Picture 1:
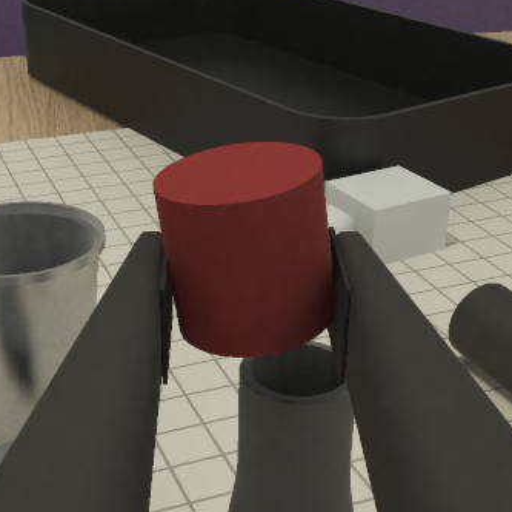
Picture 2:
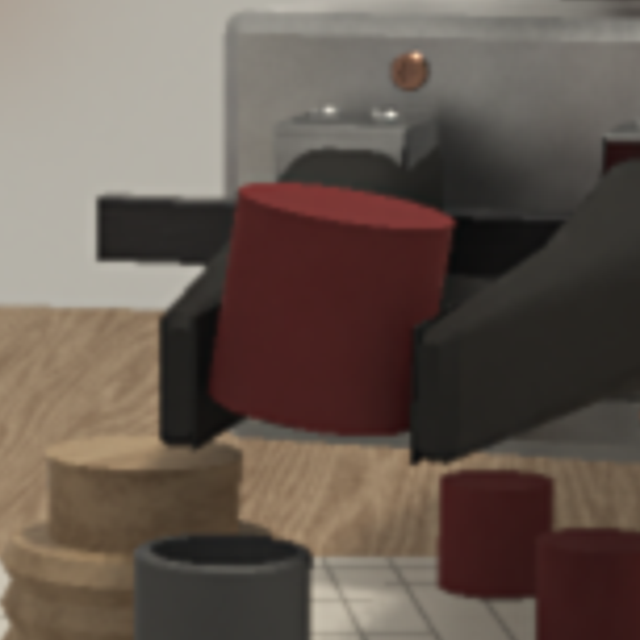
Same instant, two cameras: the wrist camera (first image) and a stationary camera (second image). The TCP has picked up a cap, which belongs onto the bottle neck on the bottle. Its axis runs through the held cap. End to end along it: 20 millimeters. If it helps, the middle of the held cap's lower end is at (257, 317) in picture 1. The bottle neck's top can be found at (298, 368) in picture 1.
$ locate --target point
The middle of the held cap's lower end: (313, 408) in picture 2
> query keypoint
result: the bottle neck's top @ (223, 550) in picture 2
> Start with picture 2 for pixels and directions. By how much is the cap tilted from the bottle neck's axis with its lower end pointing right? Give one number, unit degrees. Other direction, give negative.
-8

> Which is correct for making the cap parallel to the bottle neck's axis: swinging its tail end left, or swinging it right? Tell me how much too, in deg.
Left, 8 degrees

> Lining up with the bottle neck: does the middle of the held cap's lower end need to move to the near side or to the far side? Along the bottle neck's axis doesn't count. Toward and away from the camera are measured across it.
Near side

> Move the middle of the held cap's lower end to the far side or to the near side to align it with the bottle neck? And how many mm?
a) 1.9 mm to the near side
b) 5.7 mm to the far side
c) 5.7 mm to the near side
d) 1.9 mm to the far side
c

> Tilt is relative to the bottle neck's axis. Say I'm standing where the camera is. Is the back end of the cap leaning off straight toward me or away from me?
Toward

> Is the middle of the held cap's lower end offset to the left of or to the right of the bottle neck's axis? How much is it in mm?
Right, 8.3 mm

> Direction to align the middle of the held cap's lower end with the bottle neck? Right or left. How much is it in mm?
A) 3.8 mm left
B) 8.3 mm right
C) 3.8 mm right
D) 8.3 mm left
D
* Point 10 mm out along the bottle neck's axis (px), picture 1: (301, 307)
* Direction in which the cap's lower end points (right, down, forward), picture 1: [0.15, 0.88, 0.45]
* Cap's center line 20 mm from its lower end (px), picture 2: (345, 205)
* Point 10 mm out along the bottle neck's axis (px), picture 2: (225, 447)
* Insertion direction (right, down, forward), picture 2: [-0.01, 0.98, 0.19]
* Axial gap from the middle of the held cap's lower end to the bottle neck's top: 12.9 mm
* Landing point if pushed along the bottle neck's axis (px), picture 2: (310, 539)
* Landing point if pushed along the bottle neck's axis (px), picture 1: (255, 399)
